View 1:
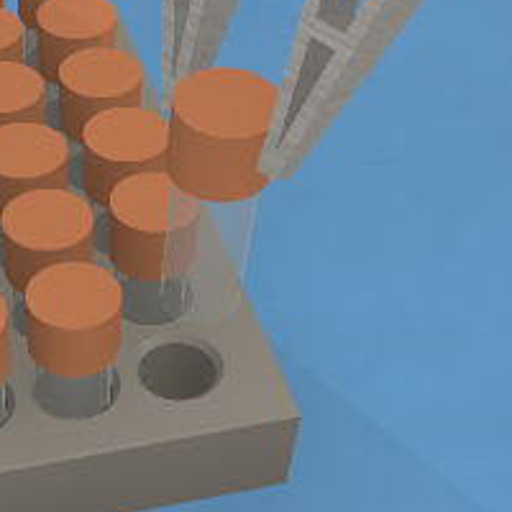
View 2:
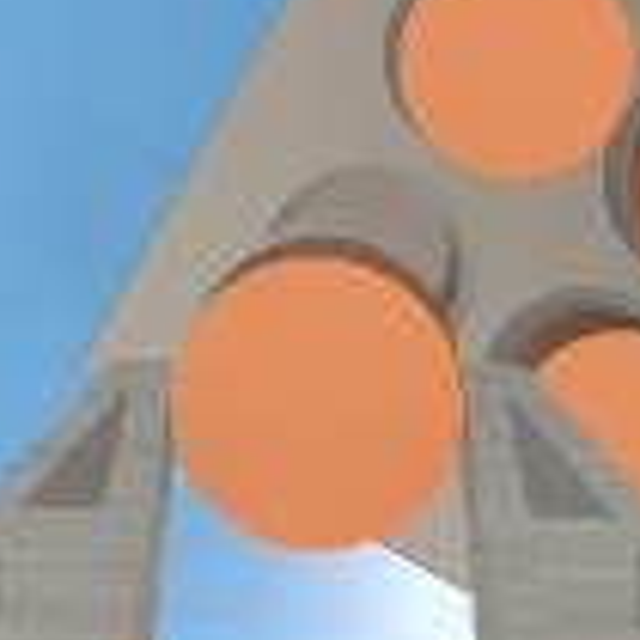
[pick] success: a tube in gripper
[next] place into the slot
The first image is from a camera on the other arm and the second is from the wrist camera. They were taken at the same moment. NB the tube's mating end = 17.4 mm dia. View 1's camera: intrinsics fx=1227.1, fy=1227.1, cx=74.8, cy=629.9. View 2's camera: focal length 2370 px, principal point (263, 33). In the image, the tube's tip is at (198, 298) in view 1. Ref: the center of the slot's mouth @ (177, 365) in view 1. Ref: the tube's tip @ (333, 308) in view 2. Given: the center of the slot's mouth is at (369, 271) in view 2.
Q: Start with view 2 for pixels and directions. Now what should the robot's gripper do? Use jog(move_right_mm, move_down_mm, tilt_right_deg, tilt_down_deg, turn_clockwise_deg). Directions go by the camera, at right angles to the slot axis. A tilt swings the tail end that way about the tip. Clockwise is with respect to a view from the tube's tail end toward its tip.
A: jog(3.8, -0.6, 2, 0, 0)
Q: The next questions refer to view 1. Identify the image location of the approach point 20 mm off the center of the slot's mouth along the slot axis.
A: (183, 301)
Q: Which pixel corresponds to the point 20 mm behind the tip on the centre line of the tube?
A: (209, 226)
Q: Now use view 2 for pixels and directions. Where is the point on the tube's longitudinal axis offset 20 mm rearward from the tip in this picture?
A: (326, 342)
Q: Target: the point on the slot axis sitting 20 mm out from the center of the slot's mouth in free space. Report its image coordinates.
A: (374, 298)
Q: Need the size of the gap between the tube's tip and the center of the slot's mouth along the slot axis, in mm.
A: 23.1
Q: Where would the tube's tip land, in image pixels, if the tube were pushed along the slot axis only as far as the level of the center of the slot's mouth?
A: (332, 277)
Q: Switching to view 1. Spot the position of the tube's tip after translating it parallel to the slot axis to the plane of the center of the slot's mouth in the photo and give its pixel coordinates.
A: (190, 373)
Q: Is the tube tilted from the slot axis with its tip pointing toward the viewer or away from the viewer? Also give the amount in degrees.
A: 1 deg away
